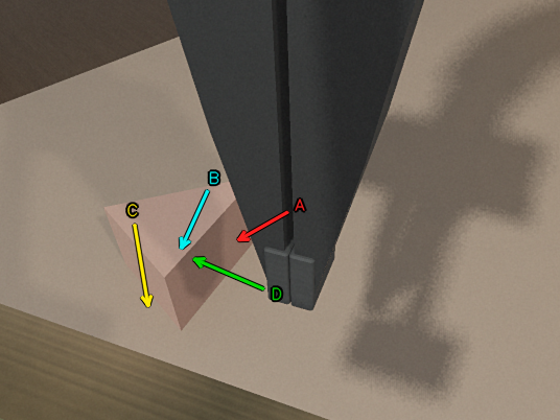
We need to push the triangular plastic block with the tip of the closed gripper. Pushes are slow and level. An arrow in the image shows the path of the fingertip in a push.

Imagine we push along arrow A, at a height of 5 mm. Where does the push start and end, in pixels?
From (287, 212) to (239, 239)

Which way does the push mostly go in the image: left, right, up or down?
left

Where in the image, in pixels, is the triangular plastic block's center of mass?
(184, 247)

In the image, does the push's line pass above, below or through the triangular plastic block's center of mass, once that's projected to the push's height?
Through it

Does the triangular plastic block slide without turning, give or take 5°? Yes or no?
Yes
